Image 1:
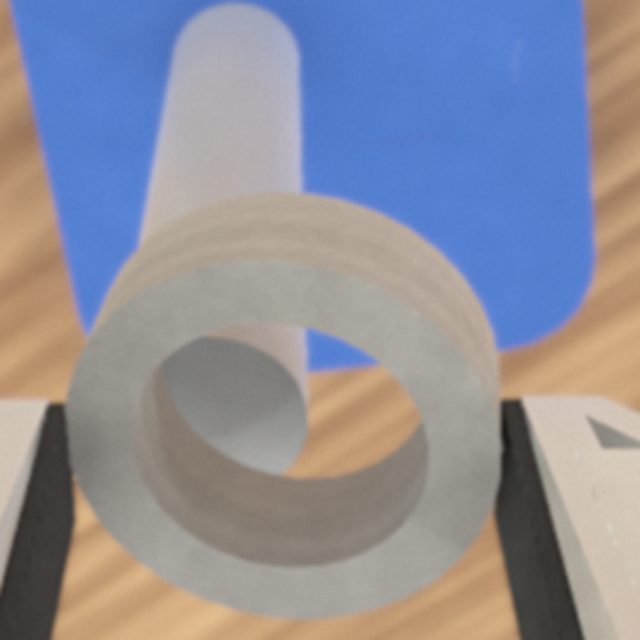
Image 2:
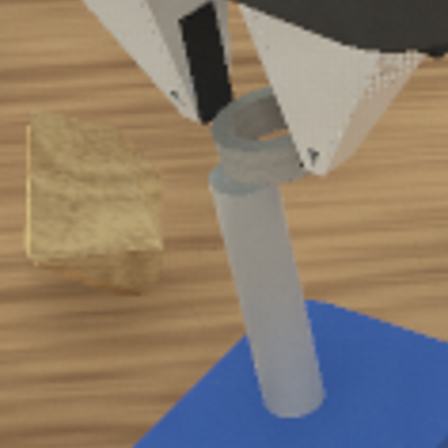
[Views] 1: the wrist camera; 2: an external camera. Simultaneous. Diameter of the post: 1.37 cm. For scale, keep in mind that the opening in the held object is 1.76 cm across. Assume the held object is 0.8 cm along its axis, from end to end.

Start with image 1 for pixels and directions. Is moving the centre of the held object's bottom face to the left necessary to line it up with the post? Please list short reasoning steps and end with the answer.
Leading end at (295, 367), post at (208, 421)
Gap along the axis ≈ 3.9 mm
Pushed straight on, it lands at (295, 331)
Its miss has a component of 83.9 px to the right
Scale that way ≈ 14.84 px/mm
Offset = 83.9 / 14.84 = 5.7 mm
Answer: yes
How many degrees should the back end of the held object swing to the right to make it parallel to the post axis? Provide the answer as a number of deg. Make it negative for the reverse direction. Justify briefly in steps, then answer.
Leading end at (295, 367)
10 mm back along its center line: (274, 473)
If it were straight, that would be at (297, 473)
The difference has a component of 23.2 px to the left
At about 17.51 px/mm, that's 23.2 / 17.51 = 1.3 mm
Its back end leans asin(1.3 / 10) = 7° that way, so its leading end points to the right
Answer: 7
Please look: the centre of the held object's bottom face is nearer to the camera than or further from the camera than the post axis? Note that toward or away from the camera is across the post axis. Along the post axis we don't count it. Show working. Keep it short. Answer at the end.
Image 1: leading end at (295, 367), post at (208, 421)
Image 2: leading end at (284, 150), post at (242, 175)
Let g be the gap along the axis, d the offset away from image 1's camera, and s the offset to the right in image 1
s ≈ 5.7 mm
In image 1 it looks -3.6 mm out along the axis: 0.62 g + 0.78 d - 0.04 s = -3.6
In image 2 it looks 3.2 mm out along the axis: 0.82 g - 0.35 d - 0.46 s = 3.2
Solving: g = 3.9 mm, d = -7.4 mm
Answer: nearer
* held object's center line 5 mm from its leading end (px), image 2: (277, 129)
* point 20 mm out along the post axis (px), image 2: (223, 92)
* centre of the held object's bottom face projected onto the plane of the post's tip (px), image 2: (287, 166)
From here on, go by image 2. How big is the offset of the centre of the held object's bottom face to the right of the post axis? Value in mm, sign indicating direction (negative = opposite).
9.3
